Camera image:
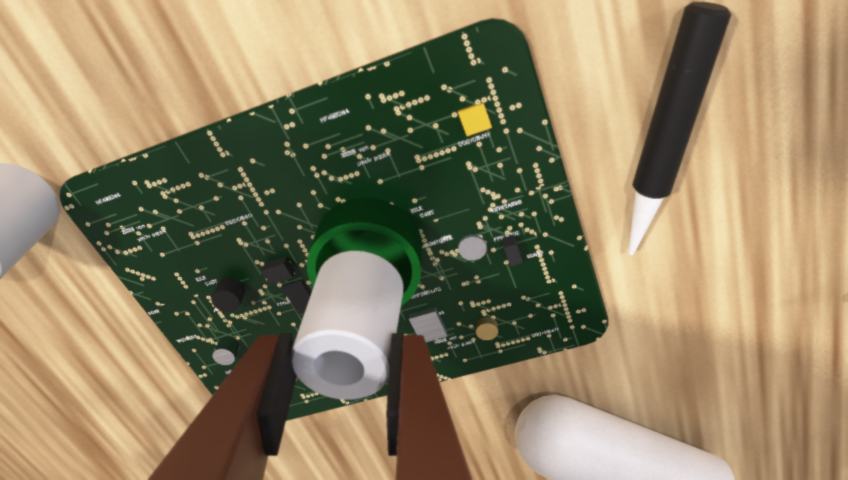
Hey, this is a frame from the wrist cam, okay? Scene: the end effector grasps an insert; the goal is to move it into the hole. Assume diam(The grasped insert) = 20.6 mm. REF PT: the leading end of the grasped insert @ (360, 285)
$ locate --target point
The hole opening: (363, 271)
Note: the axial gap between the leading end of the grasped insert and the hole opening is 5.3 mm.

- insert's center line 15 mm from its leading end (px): (349, 329)
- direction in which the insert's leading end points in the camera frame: [0.08, -0.59, 0.80]
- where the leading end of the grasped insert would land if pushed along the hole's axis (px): (362, 272)
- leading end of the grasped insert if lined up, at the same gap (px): (361, 284)
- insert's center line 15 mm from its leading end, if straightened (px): (352, 326)
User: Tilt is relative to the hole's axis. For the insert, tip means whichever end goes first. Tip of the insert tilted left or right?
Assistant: Right
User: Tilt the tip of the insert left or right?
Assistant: Left
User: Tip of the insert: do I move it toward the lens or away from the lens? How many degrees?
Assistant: Away from the lens, 4°
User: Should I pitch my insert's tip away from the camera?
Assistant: Yes.
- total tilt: 4°
